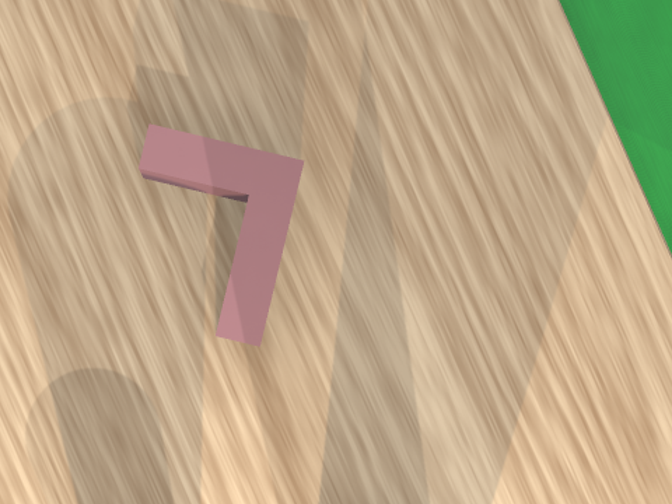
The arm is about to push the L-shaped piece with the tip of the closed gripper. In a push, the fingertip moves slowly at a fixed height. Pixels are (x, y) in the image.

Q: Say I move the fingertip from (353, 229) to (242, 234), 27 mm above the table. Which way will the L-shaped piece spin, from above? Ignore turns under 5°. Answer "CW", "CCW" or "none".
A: CW
